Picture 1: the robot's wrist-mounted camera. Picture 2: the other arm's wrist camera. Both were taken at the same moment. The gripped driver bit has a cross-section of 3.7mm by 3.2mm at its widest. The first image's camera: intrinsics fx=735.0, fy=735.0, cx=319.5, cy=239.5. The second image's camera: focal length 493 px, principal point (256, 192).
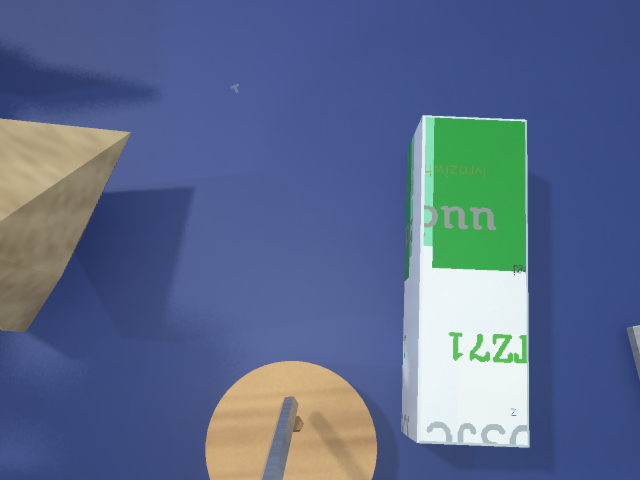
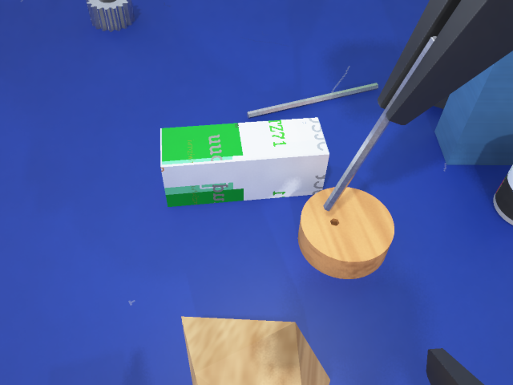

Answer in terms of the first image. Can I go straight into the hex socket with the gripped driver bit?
Not yet. Swing the gripped driver bit's rear end 3° right and 14° toward the top of the picture, pivoting on its tip. Move the gripped driver bit 0.09 cm right and 0.51 cm toward the bottom of the picture. Then push it straight in.
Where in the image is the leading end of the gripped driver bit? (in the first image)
(289, 403)
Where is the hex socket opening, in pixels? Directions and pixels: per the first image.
(295, 424)
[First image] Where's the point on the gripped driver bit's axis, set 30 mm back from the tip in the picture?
(276, 457)
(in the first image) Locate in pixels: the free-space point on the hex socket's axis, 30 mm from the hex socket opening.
(291, 436)
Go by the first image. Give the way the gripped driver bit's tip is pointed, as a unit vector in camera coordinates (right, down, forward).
[0.04, -0.08, 1.00]
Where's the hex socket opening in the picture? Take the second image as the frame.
(334, 222)
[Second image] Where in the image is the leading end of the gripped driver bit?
(327, 208)
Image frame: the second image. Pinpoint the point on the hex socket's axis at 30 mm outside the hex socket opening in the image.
(346, 173)
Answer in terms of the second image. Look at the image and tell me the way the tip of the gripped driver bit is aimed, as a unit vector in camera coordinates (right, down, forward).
[-0.28, 0.61, 0.74]
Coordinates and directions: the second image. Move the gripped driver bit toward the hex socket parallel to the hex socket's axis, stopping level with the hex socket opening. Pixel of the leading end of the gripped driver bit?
(323, 225)
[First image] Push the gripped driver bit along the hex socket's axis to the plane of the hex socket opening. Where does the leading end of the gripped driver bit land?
(291, 401)
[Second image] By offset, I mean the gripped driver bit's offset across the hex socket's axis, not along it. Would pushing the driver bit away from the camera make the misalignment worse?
No
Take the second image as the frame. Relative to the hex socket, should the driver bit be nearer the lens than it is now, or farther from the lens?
Farther
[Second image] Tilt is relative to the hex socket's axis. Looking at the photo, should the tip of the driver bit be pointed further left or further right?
It should be pointed further right.
